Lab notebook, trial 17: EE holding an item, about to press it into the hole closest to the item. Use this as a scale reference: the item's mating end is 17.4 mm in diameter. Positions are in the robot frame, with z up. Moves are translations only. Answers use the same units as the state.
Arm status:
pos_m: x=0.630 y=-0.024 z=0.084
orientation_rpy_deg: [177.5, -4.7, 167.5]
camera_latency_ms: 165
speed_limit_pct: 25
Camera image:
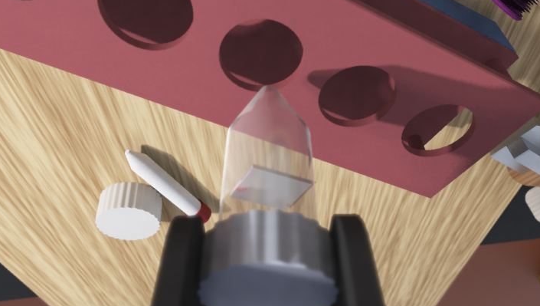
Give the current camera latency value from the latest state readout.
165 ms
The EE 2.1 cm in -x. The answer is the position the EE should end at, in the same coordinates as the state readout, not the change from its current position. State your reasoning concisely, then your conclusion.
Now at x=0.630 y=-0.024 z=0.084
Move by x=-0.021 y=0.000 z=0.000
x: 0.630 - 0.021 = 0.609
y: -0.024 + 0.000 = -0.024
z: 0.084 + 0.000 = 0.084
So: x=0.609 y=-0.024 z=0.084
